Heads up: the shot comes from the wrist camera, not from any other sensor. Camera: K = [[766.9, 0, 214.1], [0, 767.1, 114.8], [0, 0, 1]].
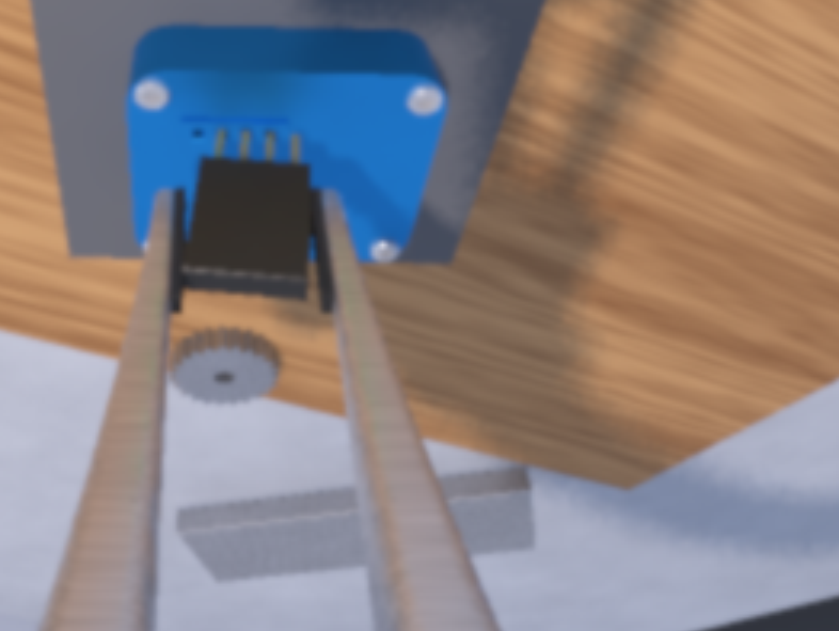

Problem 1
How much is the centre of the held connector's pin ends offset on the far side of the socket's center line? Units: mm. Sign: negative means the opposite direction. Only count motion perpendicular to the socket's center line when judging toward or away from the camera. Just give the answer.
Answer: -1.5

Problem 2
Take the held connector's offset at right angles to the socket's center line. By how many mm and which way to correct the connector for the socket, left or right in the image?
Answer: 5.0 mm left

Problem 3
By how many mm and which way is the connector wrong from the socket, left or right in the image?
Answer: 5.0 mm right

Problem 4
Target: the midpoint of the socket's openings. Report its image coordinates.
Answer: (234, 134)

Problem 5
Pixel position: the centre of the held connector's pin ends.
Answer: (258, 134)

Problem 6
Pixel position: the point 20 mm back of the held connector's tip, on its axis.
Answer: (251, 206)

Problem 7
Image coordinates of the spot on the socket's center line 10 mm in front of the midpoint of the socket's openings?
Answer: (235, 168)

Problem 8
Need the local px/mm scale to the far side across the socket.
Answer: 3.5

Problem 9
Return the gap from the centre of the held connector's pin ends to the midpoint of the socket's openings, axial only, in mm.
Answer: 1.9

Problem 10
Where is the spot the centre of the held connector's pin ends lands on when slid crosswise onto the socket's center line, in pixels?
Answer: (234, 141)

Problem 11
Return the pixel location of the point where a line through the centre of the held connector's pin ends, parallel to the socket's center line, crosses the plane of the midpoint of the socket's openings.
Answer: (258, 128)

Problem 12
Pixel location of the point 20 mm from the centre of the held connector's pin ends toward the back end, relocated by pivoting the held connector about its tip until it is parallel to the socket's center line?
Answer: (263, 206)
